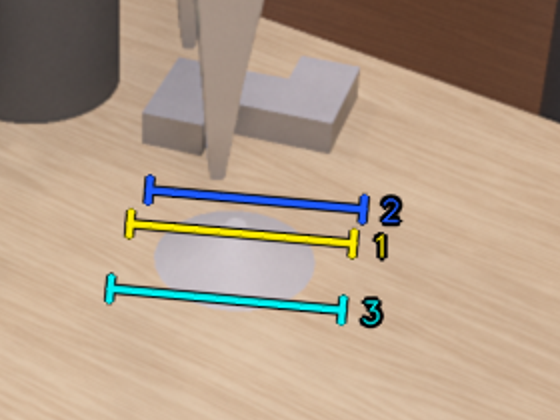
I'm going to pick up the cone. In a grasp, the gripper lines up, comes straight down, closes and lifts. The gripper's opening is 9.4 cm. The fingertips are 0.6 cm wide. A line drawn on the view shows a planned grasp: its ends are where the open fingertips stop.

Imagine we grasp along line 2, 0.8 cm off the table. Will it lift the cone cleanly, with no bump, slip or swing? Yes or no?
No
